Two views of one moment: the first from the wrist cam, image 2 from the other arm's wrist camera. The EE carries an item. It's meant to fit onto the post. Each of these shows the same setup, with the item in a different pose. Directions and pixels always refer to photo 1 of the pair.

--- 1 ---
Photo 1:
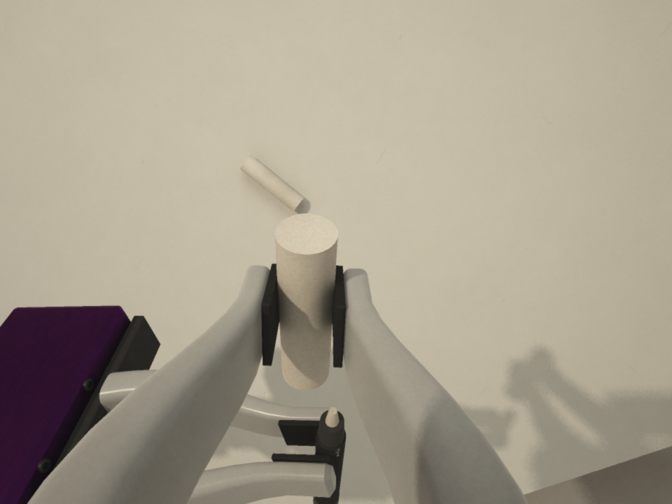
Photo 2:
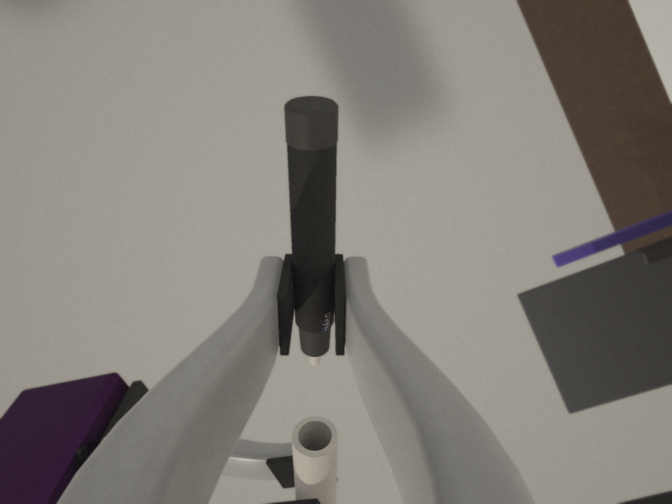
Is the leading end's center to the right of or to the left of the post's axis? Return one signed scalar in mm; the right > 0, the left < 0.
-9.4

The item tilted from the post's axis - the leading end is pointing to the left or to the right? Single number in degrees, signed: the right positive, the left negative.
0

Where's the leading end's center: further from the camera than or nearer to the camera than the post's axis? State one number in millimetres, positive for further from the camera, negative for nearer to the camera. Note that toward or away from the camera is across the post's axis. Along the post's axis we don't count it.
0.6

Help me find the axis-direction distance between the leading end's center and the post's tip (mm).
23.0

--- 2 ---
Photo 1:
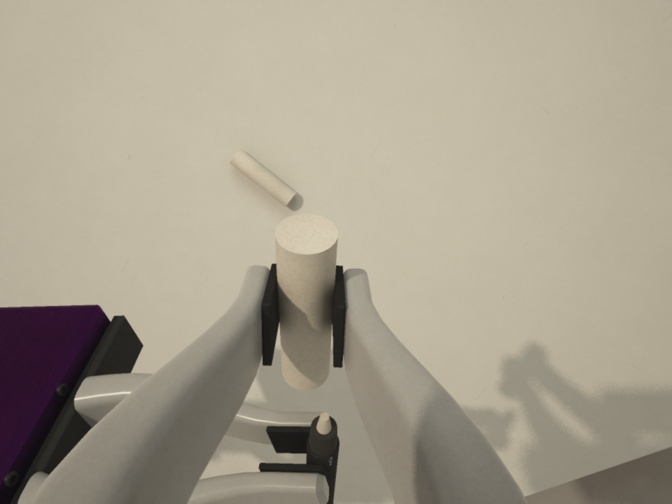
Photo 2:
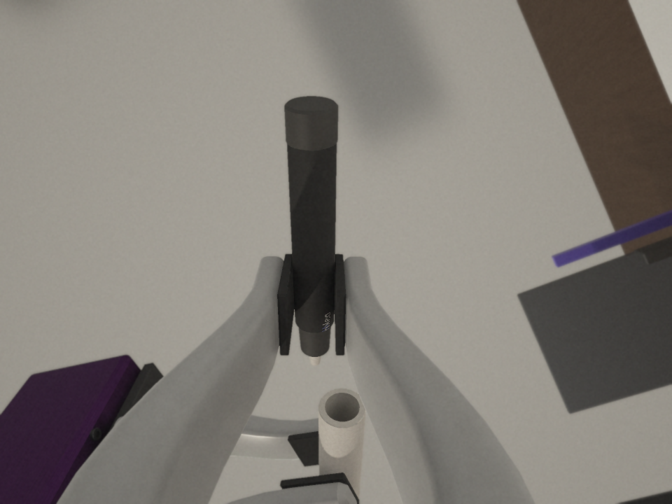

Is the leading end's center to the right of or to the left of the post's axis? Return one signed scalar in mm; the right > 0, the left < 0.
-6.3

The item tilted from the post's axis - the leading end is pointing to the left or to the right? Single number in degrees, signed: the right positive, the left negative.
0

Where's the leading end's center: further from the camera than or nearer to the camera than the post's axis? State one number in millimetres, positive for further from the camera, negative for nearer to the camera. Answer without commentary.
8.8

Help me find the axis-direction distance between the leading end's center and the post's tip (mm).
12.1

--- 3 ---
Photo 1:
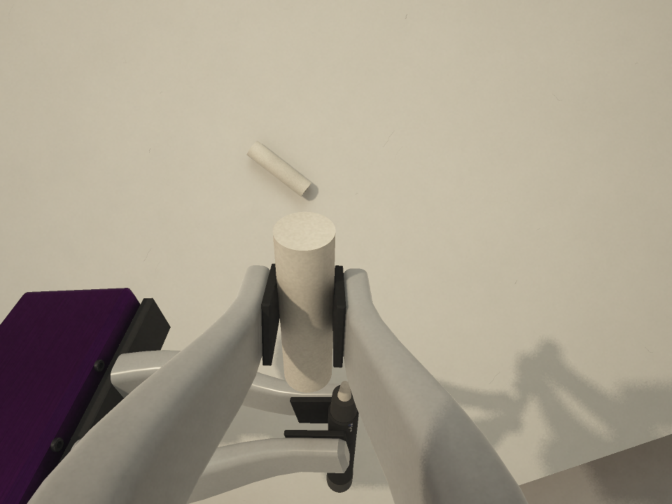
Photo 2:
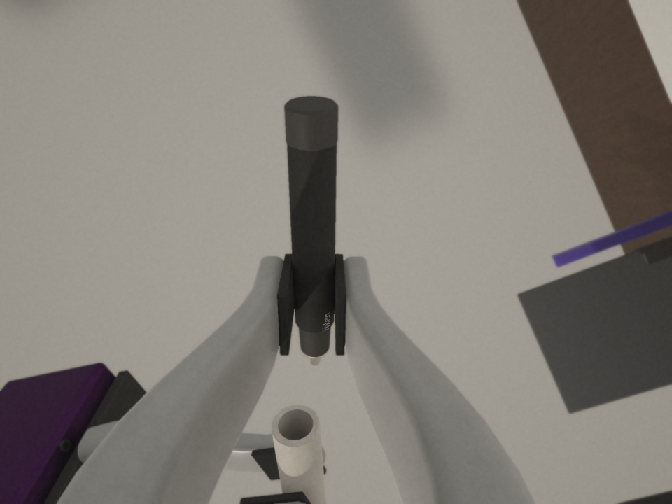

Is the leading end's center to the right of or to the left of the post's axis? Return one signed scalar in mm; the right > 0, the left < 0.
-12.0

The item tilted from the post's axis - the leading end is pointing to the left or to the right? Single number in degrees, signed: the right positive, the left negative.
0

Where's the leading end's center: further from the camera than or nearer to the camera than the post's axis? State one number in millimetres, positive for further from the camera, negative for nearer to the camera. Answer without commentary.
-4.7

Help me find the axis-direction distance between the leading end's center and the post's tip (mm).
14.5

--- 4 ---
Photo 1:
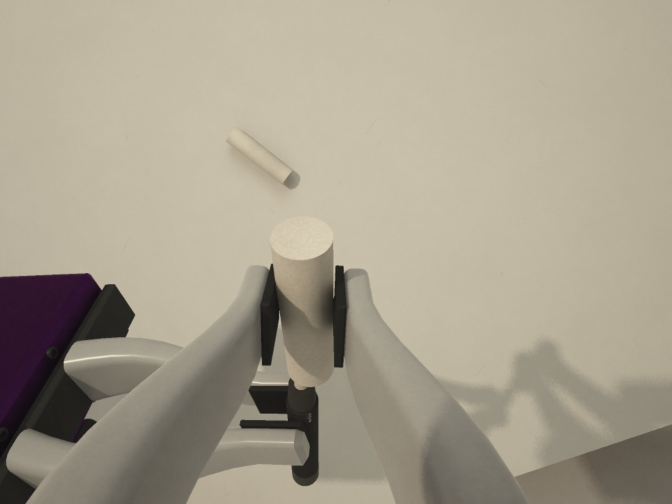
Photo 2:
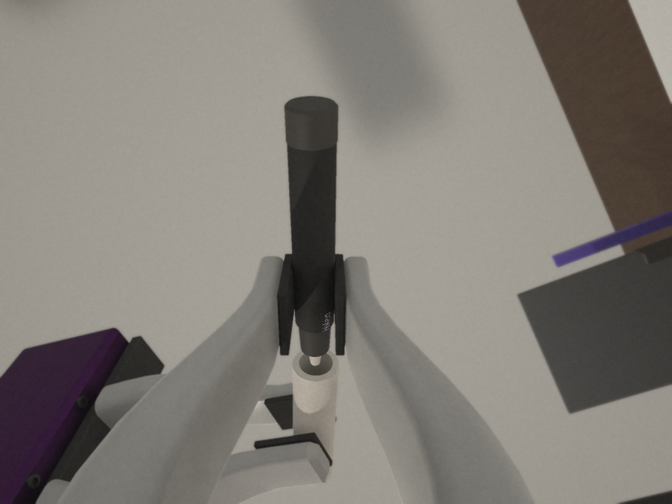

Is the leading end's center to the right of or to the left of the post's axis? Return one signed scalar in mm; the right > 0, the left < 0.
3.2

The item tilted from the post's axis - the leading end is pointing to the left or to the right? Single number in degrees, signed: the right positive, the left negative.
2

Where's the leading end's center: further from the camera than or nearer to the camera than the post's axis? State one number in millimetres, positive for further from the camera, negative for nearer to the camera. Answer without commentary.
-0.5

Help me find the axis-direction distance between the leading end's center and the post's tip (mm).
3.8

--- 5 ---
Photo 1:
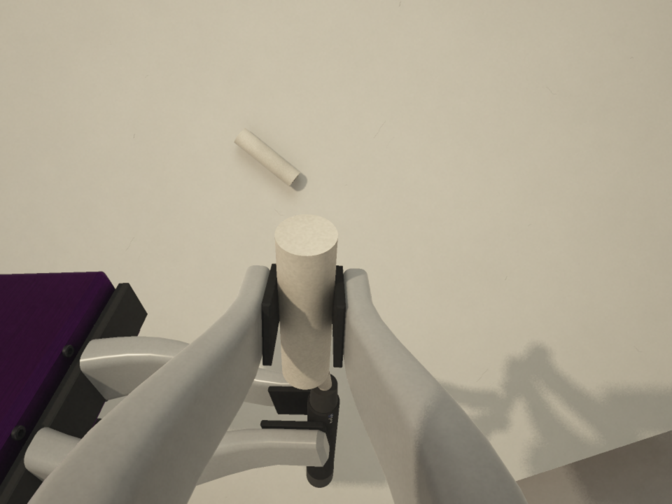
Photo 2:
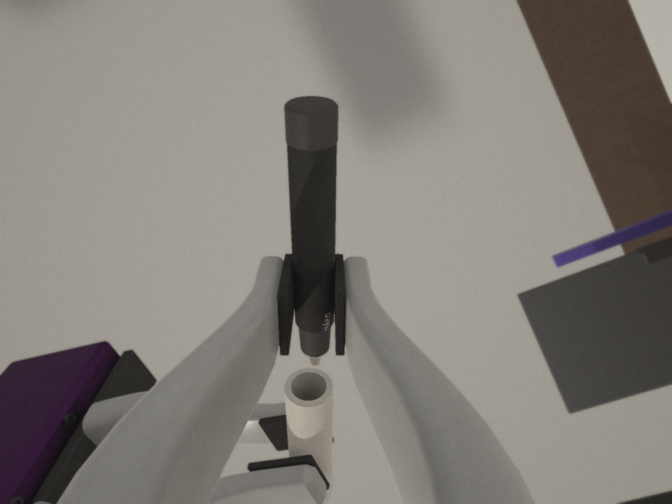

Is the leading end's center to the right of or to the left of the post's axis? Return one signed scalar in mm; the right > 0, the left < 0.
-6.1

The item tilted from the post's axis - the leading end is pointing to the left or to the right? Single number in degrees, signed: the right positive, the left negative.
0

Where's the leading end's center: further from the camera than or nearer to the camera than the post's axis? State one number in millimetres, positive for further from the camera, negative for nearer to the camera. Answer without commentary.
-1.3

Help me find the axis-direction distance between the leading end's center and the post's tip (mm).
3.8

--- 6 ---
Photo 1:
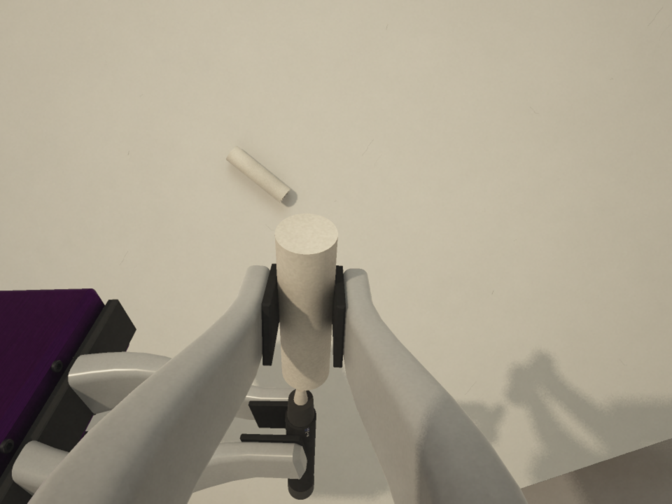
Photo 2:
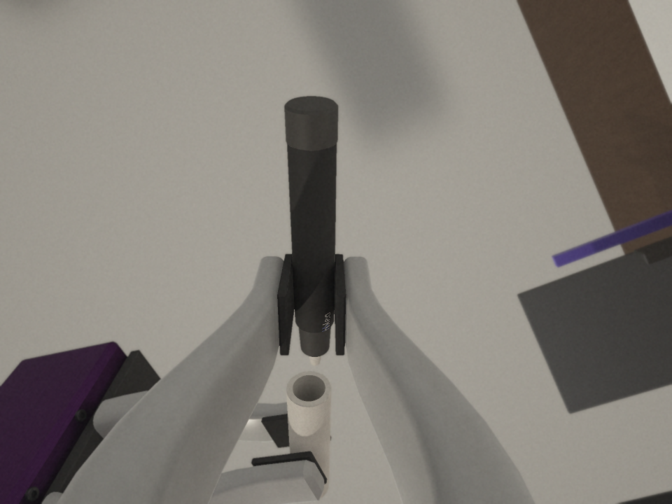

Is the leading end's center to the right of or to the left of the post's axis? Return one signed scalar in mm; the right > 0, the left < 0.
1.6

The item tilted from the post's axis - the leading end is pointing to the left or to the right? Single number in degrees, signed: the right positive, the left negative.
0

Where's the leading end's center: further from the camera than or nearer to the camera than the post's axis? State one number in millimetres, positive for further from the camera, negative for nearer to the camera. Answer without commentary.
-2.5

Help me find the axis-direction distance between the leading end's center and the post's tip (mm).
14.1
